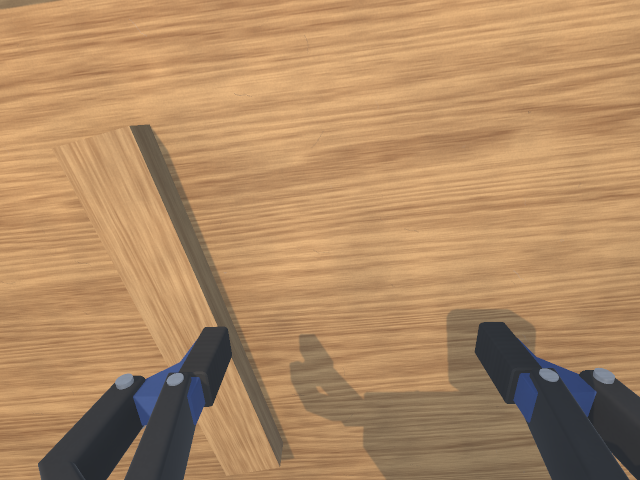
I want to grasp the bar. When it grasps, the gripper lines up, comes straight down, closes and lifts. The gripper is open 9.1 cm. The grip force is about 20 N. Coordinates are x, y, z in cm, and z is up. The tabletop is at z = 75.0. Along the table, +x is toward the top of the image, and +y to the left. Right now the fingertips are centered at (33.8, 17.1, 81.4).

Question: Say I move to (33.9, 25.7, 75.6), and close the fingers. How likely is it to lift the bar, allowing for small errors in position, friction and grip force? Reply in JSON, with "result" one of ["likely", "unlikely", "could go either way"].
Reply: {"result": "likely"}

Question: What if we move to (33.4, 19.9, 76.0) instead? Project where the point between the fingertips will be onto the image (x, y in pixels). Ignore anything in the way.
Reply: (290, 278)

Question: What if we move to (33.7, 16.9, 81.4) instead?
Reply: (357, 341)

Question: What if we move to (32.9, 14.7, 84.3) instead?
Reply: (438, 425)

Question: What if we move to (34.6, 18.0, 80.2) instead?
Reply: (327, 301)
